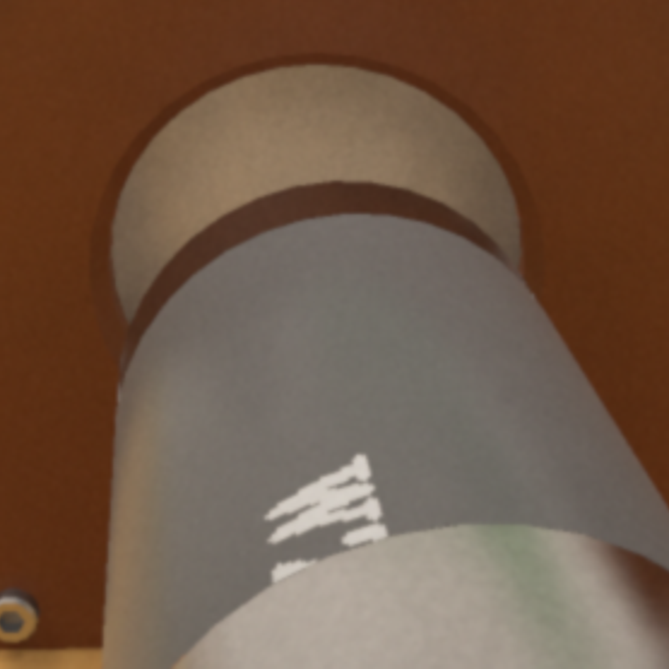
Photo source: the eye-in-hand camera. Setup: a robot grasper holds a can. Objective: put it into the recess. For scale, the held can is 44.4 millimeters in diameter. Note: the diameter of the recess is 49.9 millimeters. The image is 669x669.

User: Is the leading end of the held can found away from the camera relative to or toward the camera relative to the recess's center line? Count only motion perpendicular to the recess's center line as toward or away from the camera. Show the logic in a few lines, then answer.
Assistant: Leading end at (332,374), recess at (316,272)
Gap along the axis ≈ 18.0 mm
Pushed straight in, it lands at (328,293)
Its miss has a component of 21.3 px away from the camera
Scale that way ≈ 7.83 px/mm
Offset = 21.3 / 7.83 = 2.7 mm
So: away
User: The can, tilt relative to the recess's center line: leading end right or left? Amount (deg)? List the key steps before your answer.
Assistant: Leading end at (332,374)
30 mm back along its center line: (382,567)
If it were straight, that would be at (343,569)
The difference has a component of 39.4 px right
At about 12.29 px/mm, that's 39.4 / 12.29 = 3.2 mm
Its back end leans asin(3.2 / 30) = 6° that way, so its leading end points left
So: left, 6°
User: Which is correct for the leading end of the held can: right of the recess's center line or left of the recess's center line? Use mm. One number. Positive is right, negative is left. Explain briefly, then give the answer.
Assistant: Leading end at (332,374), recess at (316,272)
Gap along the axis ≈ 18.0 mm
Pushed straight in, it lands at (328,293)
Its miss has a component of 10.1 px right
Scale that way ≈ 8.44 px/mm
Offset = 10.1 / 8.44 = 1.2 mm
So: 1.2
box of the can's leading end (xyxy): [139, 192, 519, 545]
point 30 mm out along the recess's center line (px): (322,415)
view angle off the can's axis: 31°
